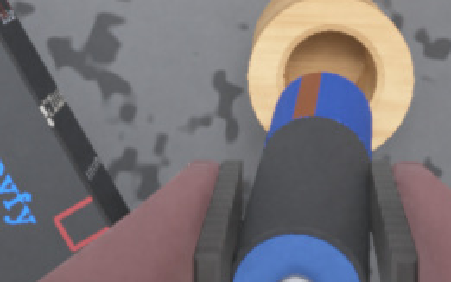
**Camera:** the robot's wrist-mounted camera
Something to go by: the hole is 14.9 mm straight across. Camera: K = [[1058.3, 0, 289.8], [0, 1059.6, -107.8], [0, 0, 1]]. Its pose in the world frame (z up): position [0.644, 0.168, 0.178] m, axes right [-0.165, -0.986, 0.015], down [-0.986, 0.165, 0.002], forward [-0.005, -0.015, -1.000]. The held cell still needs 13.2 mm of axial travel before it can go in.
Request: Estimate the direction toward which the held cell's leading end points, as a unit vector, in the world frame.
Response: [0.12, -0.12, -0.99]

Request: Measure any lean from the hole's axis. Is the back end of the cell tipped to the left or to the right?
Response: left

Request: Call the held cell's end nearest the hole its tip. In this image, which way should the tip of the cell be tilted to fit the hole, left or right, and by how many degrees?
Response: Left, 6 degrees

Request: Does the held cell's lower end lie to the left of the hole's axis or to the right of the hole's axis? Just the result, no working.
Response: left

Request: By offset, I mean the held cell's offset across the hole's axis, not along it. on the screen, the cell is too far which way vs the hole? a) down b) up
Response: a

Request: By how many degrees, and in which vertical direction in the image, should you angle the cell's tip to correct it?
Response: 8° down

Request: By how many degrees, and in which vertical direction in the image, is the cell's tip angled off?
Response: 8° up

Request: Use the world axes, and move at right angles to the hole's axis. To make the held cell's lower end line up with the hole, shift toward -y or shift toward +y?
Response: -y

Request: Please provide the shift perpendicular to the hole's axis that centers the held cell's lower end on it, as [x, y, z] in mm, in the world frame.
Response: [3.1, -2.4, 0.0]

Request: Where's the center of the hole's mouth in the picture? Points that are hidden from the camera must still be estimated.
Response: (331, 78)

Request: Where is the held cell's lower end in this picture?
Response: (322, 118)

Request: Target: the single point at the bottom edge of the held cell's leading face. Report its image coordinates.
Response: (323, 165)

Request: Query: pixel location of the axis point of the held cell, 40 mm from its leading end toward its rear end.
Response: (303, 248)

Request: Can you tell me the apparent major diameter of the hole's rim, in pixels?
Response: 94 px

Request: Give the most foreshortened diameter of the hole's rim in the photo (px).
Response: 93 px

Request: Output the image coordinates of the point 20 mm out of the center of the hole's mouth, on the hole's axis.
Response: (338, 104)

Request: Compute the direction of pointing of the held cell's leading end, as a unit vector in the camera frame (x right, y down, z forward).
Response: [0.08, -0.14, 0.99]

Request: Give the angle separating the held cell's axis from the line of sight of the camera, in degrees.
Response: 20 degrees

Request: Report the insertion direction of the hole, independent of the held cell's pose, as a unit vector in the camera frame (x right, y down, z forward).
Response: [-0.02, 0.00, 1.00]

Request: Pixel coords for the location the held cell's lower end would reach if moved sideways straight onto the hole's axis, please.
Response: (335, 94)

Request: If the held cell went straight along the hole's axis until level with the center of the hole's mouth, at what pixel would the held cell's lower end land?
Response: (319, 100)
